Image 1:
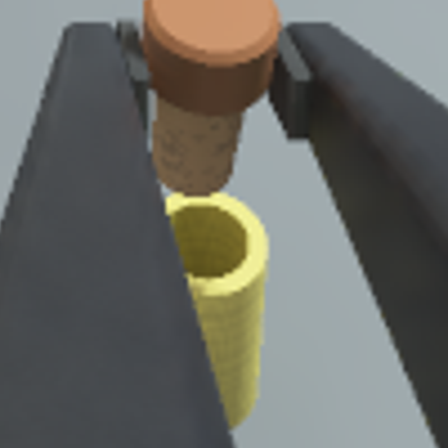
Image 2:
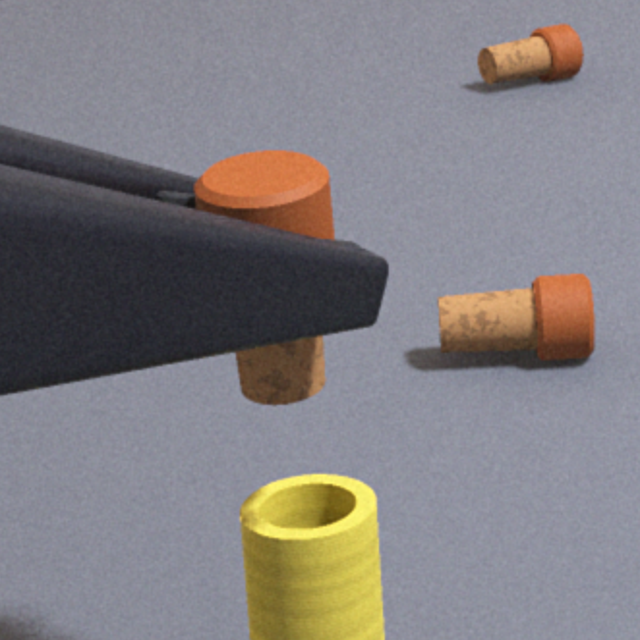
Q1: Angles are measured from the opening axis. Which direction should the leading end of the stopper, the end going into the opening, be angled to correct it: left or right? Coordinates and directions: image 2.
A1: left

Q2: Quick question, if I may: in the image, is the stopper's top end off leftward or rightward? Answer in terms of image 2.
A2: It is off 2° leftward.

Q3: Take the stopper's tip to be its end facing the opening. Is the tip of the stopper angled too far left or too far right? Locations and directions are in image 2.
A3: Too far right

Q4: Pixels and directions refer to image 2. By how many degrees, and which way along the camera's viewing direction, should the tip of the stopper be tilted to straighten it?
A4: 5° toward the camera

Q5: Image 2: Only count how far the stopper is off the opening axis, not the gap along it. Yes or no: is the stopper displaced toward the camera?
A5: No

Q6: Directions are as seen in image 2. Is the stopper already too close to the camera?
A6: No

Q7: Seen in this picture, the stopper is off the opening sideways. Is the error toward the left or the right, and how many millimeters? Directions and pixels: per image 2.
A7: Toward the left, 1.9 mm
